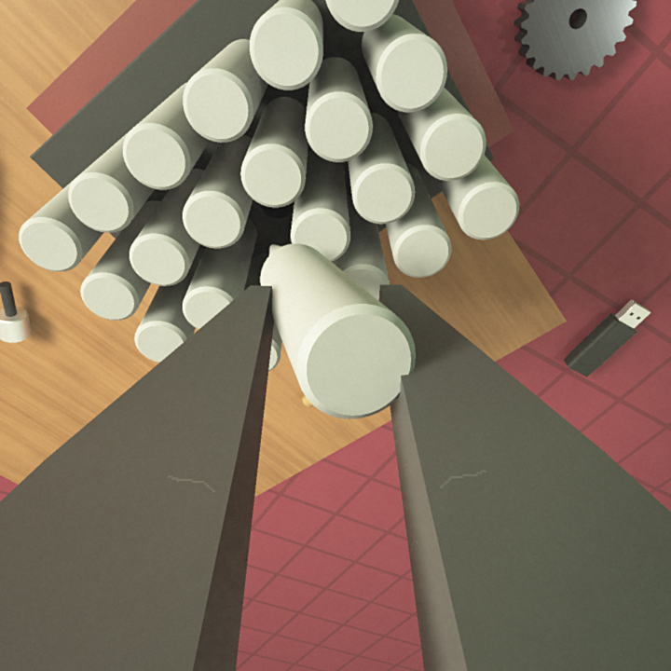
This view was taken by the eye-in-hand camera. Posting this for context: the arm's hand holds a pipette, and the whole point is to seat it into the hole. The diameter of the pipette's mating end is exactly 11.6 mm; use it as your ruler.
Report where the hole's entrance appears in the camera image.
(277, 202)
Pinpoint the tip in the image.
(273, 248)
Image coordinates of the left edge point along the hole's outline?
(259, 198)
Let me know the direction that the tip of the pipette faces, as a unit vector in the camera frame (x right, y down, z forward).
[-0.23, -0.30, 0.93]
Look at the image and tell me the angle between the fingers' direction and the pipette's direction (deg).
21
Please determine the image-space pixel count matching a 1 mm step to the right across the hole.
2.9
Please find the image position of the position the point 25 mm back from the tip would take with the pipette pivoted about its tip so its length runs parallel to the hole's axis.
(266, 292)
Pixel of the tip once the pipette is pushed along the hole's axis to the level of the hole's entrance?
(281, 203)
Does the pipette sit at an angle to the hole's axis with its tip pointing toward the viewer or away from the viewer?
away
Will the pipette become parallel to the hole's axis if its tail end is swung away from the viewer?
yes
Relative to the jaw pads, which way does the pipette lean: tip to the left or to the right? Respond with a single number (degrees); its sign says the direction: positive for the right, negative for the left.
-12
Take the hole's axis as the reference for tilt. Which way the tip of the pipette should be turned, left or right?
It should be turned to the right.
